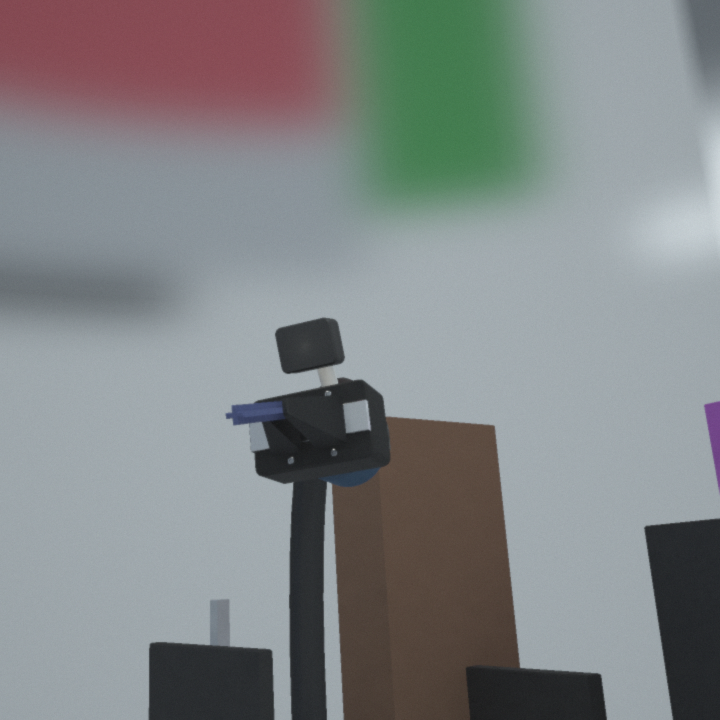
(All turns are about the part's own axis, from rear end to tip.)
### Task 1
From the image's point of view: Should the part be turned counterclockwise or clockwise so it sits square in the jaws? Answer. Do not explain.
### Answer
Counterclockwise
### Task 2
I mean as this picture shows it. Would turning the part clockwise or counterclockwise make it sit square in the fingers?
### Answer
Counterclockwise
